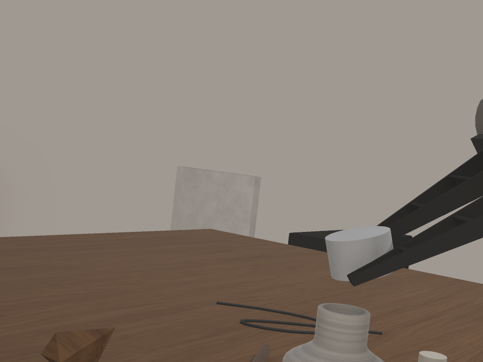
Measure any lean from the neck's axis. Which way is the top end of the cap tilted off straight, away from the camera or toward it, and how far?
Toward the camera, 6 degrees

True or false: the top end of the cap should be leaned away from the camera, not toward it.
True

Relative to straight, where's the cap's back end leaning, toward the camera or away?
It's leaning toward the camera.

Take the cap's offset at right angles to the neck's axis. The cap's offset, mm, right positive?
6 mm

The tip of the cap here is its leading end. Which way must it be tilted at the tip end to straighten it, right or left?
left
